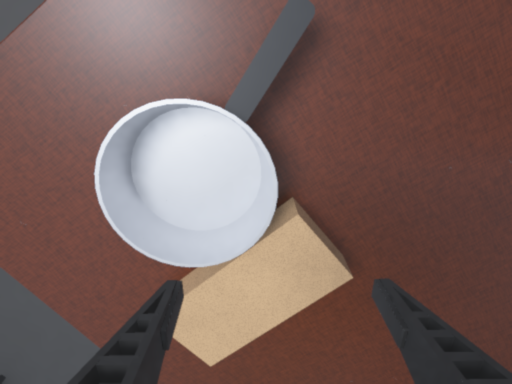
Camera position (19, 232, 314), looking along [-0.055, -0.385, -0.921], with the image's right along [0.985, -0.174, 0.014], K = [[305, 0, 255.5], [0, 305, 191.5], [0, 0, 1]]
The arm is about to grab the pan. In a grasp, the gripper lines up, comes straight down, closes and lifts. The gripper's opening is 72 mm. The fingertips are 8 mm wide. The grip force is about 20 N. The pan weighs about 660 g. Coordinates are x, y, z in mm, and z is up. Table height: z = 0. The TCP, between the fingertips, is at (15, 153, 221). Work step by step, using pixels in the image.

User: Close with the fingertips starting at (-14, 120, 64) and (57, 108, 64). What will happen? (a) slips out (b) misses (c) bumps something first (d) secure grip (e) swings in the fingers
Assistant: Open fingertips: (237, 203) and (317, 202)
Their height above the table: 64 mm
Way in: clear.
Between the pads: nothing. They close 9 mm short of it.
Answer: b
